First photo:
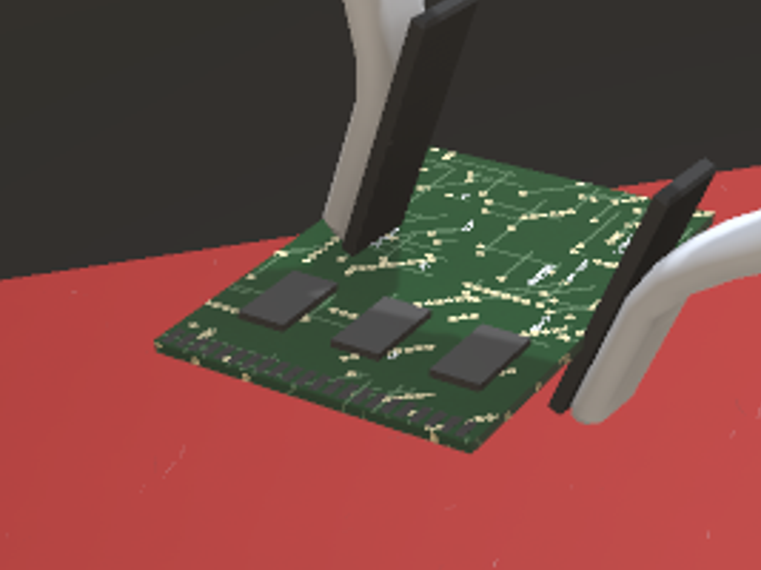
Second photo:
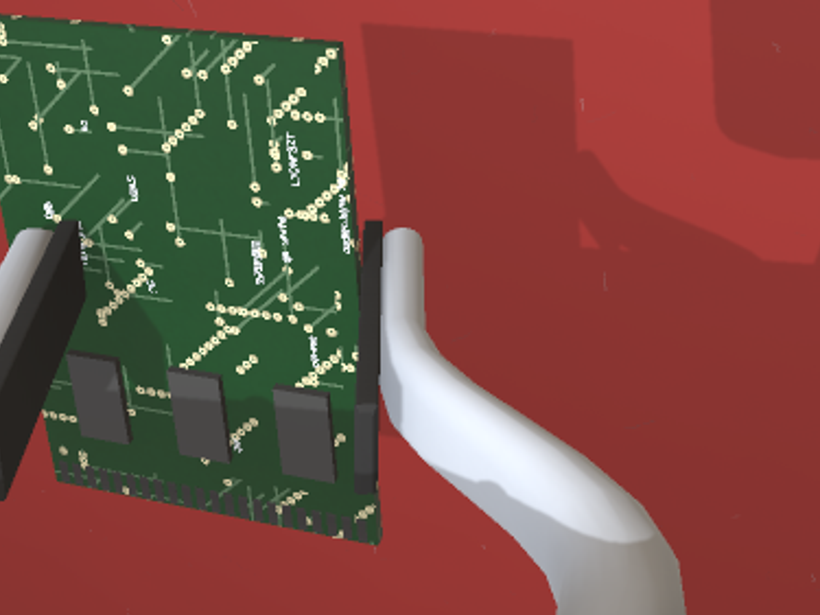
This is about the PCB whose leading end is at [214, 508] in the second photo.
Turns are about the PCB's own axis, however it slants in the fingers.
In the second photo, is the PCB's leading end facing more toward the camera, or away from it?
away

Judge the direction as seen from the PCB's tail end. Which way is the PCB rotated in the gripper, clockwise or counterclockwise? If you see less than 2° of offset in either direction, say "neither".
clockwise

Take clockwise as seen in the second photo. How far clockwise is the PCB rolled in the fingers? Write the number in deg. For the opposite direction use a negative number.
18.9
